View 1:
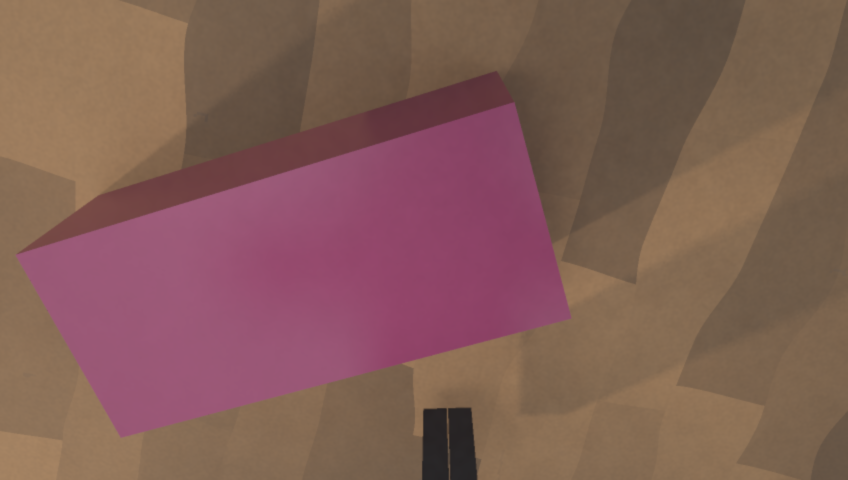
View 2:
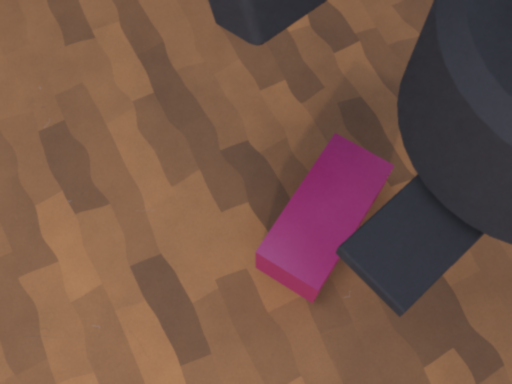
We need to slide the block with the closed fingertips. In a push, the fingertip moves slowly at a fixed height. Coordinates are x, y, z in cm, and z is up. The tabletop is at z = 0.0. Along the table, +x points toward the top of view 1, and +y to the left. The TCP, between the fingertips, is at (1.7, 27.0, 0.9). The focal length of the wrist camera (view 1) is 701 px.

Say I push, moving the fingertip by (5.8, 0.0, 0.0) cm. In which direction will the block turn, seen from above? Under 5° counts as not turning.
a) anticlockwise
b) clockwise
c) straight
a

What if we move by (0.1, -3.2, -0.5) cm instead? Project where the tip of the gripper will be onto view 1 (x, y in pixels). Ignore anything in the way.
(624, 428)

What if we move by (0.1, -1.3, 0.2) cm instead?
(521, 448)
